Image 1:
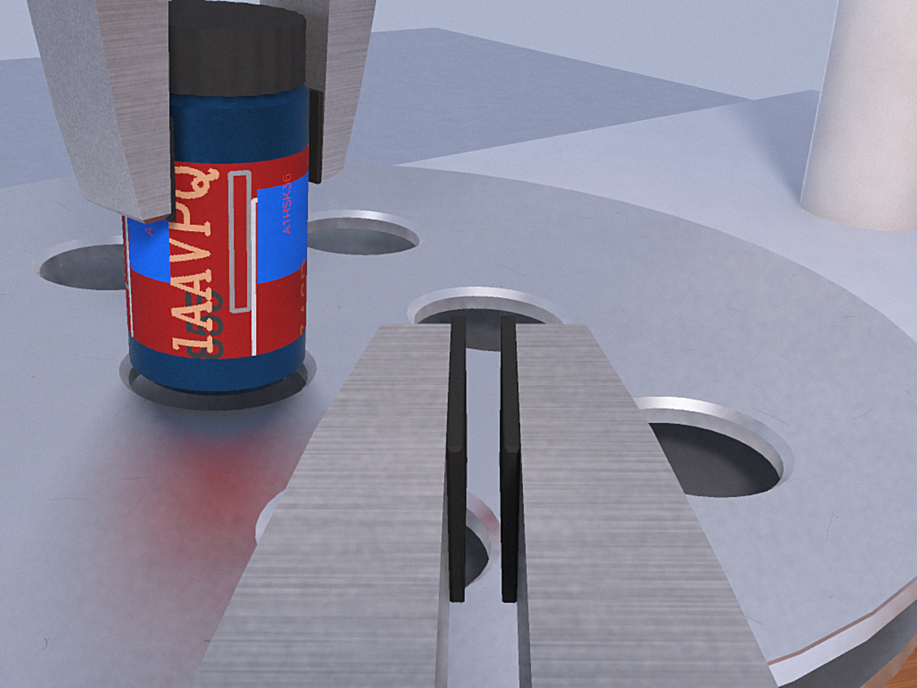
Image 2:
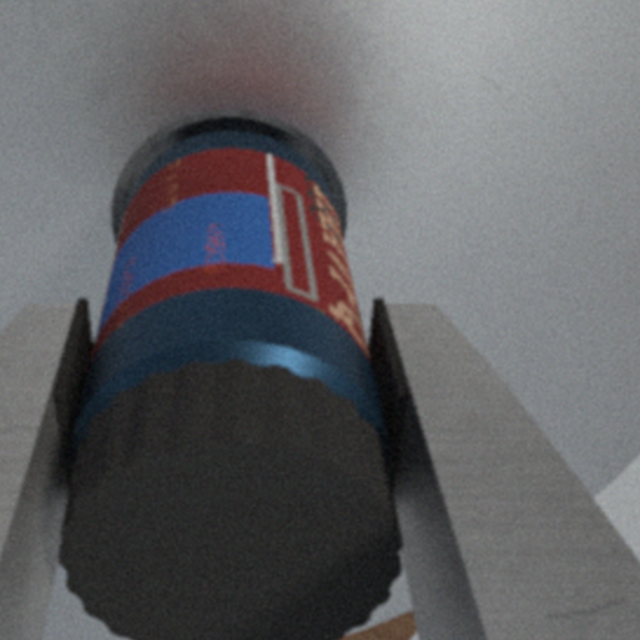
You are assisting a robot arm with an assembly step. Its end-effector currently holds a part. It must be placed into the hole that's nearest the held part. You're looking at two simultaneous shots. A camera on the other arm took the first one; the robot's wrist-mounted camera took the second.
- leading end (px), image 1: [218, 361]
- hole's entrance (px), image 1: [219, 366]
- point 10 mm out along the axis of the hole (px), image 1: [218, 324]
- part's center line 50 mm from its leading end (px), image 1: [214, 133]
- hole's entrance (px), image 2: [228, 223]
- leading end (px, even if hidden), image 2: [230, 226]
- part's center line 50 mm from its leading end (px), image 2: [230, 415]
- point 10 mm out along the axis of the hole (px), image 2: [228, 251]
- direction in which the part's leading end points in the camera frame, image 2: [0.02, -0.57, 0.82]
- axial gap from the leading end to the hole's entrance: 1.4 mm
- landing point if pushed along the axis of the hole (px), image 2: [230, 222]
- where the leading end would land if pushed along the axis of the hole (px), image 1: [218, 367]

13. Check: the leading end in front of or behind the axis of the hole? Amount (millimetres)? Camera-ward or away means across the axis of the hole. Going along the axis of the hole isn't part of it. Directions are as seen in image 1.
in front, 0.3 mm

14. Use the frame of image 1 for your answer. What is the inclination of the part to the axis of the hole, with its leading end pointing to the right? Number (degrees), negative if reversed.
0

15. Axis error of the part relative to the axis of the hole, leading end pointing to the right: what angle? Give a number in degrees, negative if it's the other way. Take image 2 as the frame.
0

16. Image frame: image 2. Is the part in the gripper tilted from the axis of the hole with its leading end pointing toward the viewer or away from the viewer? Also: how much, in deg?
0°
